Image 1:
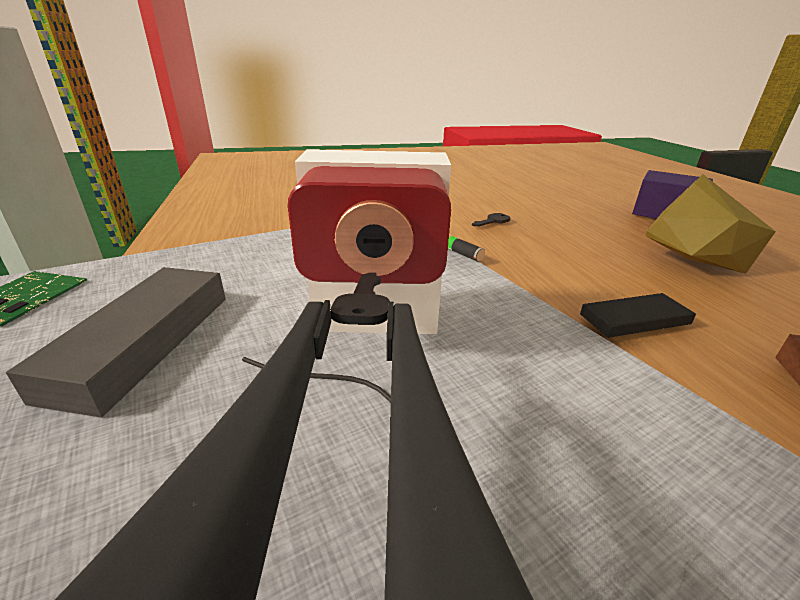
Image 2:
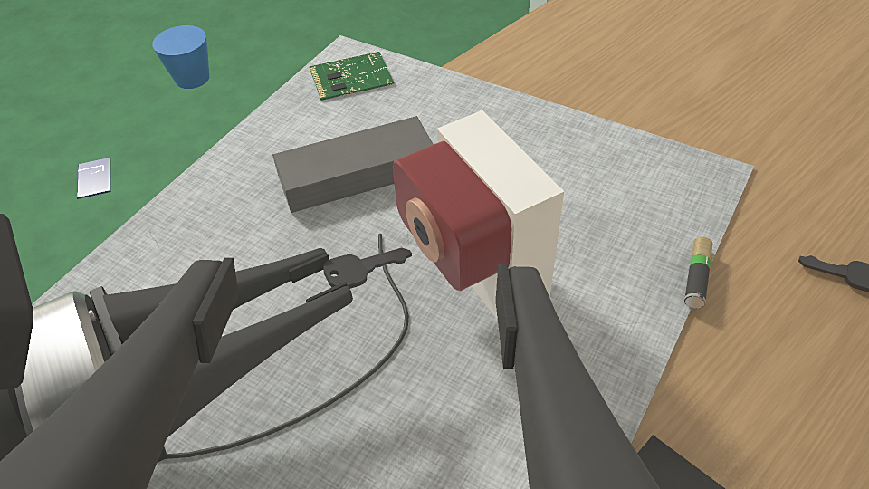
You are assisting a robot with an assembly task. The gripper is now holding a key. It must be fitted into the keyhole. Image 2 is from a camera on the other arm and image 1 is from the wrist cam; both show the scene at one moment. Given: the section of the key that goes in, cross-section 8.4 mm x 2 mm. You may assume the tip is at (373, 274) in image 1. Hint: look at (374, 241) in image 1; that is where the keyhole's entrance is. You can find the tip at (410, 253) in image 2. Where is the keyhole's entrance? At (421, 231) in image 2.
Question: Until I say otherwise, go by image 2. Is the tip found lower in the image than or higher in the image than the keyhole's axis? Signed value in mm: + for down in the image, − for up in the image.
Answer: 7.2

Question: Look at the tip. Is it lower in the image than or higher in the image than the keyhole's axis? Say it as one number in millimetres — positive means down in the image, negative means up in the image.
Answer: 7.2

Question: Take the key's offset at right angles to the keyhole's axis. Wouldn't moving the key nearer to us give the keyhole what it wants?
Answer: Yes

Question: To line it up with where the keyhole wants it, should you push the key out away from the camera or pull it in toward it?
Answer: Pull in

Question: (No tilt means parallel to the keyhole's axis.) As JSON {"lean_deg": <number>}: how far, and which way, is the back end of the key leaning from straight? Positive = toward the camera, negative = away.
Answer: {"lean_deg": 5}

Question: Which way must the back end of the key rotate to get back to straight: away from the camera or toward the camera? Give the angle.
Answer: Away from the camera, 5°
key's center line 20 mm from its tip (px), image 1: (366, 293)
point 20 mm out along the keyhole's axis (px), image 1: (370, 263)
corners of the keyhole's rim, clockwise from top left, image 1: (363, 238), (384, 239), (384, 244), (363, 243)
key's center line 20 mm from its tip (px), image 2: (372, 264)
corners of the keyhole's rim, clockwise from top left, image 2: (416, 224), (425, 235), (425, 239), (416, 227)
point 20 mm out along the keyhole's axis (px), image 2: (383, 248)
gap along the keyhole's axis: 6.3 mm
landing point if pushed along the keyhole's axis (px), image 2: (422, 247)
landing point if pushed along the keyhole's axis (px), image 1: (373, 267)
